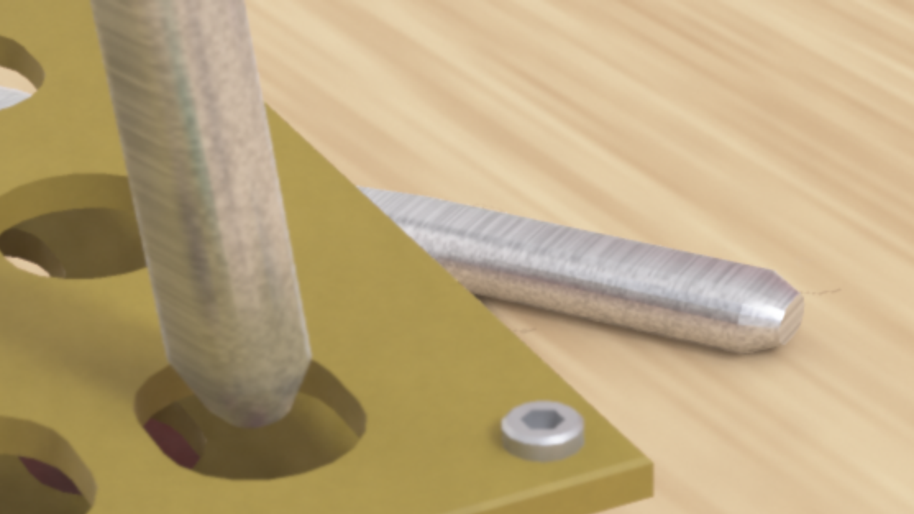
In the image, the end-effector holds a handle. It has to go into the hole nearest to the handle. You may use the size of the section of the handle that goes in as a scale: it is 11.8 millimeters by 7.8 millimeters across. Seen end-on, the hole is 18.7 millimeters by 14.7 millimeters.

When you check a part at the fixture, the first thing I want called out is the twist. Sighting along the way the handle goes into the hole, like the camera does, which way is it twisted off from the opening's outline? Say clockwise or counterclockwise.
counterclockwise
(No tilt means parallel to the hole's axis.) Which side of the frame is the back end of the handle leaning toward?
Left
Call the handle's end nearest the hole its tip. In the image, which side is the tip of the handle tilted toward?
Right
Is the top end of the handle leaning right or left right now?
Left
